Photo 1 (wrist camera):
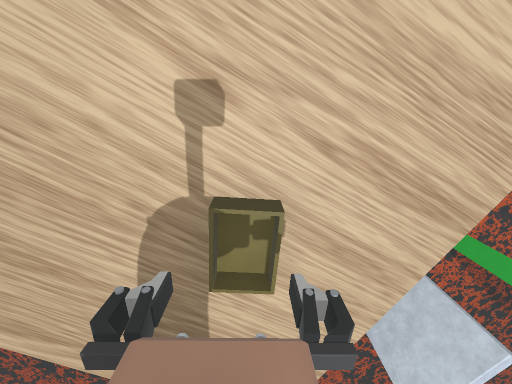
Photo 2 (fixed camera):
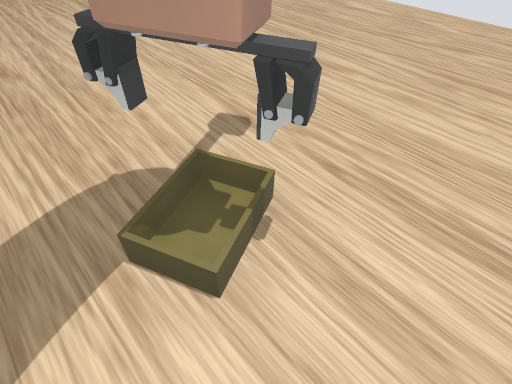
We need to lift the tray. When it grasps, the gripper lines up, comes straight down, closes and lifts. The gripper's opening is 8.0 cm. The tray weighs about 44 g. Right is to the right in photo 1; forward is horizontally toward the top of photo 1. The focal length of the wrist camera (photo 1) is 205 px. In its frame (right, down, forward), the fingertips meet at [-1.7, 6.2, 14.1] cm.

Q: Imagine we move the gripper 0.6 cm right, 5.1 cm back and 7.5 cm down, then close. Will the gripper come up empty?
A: No.

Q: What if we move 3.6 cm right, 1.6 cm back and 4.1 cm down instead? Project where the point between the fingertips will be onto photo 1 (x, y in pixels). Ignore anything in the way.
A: [276, 261]

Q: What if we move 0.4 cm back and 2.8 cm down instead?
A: [234, 260]

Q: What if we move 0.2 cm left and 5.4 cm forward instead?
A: [224, 209]

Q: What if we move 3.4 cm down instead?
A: [235, 251]

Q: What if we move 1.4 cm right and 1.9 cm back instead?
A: [252, 303]

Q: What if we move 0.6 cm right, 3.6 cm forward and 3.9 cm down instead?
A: [242, 210]

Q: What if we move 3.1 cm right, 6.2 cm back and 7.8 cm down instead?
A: [266, 273]

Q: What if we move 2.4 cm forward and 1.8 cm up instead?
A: [227, 272]
